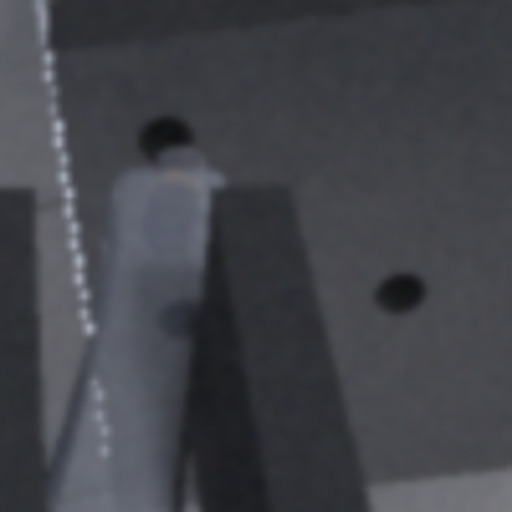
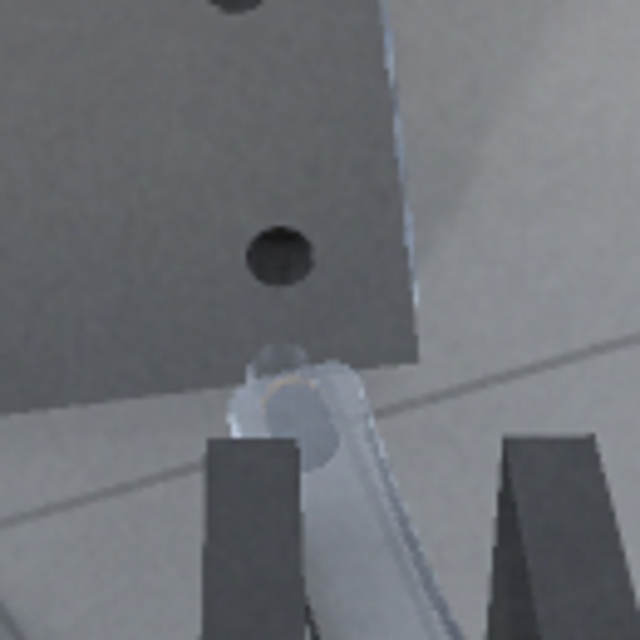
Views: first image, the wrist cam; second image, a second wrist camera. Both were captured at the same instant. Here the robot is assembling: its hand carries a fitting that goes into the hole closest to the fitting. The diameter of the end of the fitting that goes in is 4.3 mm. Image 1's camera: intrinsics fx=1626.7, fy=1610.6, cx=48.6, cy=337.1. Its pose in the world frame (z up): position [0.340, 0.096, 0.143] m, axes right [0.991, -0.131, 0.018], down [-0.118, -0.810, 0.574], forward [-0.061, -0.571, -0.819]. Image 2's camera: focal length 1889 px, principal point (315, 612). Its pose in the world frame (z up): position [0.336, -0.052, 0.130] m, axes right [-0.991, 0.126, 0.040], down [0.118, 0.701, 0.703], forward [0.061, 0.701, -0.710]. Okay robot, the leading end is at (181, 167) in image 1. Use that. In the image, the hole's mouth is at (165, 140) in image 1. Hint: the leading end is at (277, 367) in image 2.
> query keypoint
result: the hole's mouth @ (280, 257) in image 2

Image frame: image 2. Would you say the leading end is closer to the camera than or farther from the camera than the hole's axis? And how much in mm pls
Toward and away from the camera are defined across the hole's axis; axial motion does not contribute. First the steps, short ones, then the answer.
Image 2: leading end at (277, 367), hole at (280, 257)
Image 1: leading end at (181, 167), hole at (165, 140)
Let g be the gap along the axis, d the offset away from image 2's camera, and s the offset to the right in image 2
s ≈ -0.4 mm
In image 2 it looks 7.6 mm out along the axis: 0.49 g + 0.87 d = 7.6
In image 1 it looks 2.4 mm out along the axis: 0.55 g - 0.82 d - 0.14 s = 2.4
Solving: g = 9.4 mm, d = 3.4 mm
Answer: Farther, 3.4 mm

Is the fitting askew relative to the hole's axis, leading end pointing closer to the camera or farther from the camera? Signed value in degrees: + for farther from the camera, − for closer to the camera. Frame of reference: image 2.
-1

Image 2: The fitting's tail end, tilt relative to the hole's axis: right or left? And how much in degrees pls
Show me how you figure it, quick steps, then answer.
Leading end at (277, 367)
20 mm back along its center line: (345, 539)
If it were straight, that would be at (281, 541)
The difference has a component of 63.5 px right
At about 16.01 px/mm, that's 63.5 / 16.01 = 4.0 mm
Its tail end leans asin(4.0 / 20) = 12° that way, so its leading end points left
Answer: Right, 12 degrees
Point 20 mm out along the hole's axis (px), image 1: (186, 276)
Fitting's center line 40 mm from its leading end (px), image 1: (115, 498)
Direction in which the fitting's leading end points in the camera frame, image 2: [-0.23, -0.63, 0.74]
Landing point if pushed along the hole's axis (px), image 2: (275, 298)
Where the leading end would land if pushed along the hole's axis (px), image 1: (171, 107)

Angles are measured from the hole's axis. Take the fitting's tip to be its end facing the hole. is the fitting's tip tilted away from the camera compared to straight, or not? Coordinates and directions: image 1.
yes

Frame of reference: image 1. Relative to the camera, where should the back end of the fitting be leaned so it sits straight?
Away from the camera

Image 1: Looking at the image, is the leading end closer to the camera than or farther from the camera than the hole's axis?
Closer
